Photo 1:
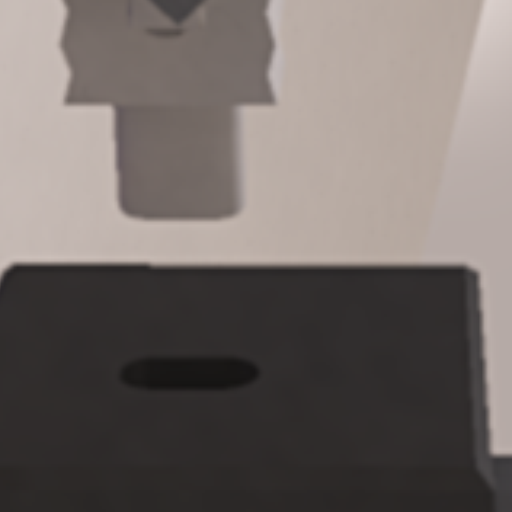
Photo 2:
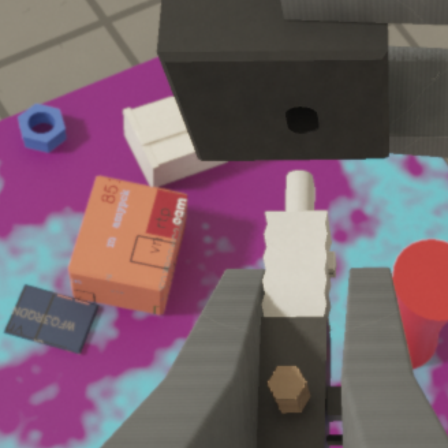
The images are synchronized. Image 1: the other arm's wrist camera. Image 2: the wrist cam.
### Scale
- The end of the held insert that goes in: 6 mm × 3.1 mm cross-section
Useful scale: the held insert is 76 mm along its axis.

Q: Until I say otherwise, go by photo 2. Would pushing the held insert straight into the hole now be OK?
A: Yes. It's lined up and straight, so slide it straight in.
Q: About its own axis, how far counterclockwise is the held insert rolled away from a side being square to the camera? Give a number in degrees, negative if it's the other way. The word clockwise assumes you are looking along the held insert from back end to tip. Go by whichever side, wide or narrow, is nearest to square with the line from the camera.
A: 5.4
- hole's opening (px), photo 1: [188, 372]
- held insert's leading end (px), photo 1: [182, 209]
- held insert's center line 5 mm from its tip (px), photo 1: [178, 106]
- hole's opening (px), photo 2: [302, 120]
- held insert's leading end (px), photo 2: [300, 181]
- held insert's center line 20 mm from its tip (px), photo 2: [297, 339]
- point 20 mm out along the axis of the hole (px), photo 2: [298, 270]
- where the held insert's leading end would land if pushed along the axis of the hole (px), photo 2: [302, 120]
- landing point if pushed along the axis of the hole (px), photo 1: [188, 372]
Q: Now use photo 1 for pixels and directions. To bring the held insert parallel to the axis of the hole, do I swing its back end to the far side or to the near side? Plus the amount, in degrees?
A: 0.0°
